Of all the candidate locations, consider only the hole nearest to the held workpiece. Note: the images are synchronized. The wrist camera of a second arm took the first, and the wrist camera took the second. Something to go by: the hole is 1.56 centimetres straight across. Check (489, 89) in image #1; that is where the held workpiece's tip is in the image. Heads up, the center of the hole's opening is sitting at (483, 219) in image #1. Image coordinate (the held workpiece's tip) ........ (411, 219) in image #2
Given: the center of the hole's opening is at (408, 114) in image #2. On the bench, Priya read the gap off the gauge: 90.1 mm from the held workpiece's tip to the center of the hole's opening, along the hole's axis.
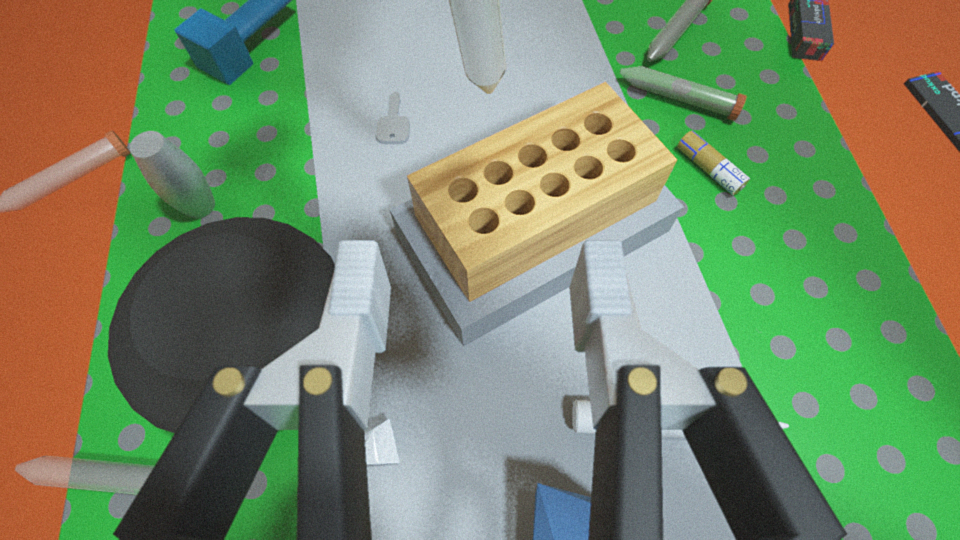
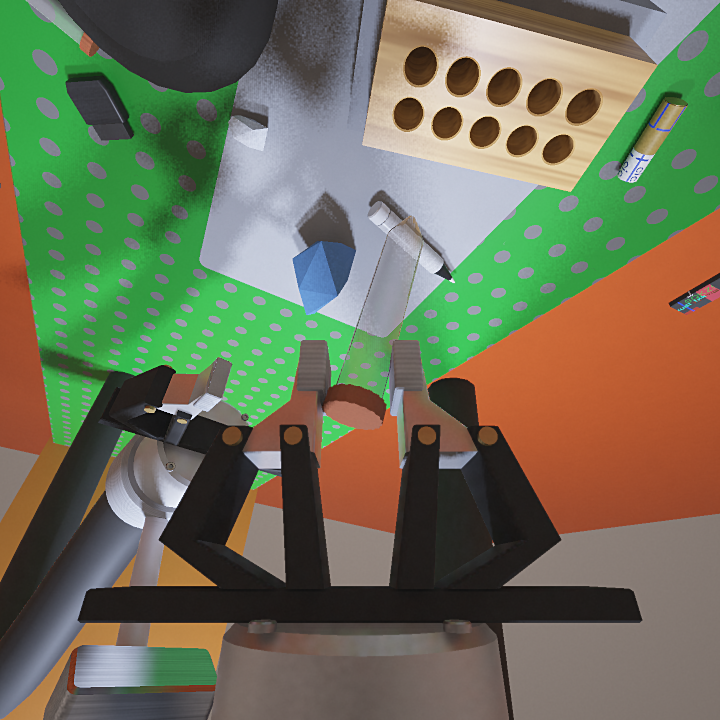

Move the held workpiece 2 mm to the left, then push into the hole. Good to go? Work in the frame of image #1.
Not yet. Tilt the held workpiece's tail end 6 deg to the right and 9 deg further from the camera, pivoting on its tip. Then make that move, and push it straight in.
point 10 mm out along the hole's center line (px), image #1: (483, 209)
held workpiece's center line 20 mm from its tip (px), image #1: (483, 53)
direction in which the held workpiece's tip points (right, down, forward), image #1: [0.11, 0.28, 0.95]
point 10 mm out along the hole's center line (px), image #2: (408, 123)
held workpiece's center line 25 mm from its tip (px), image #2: (398, 263)
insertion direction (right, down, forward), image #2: [0.08, -0.82, 0.57]
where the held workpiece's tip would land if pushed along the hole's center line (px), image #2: (411, 117)
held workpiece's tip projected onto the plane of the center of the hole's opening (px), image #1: (488, 219)
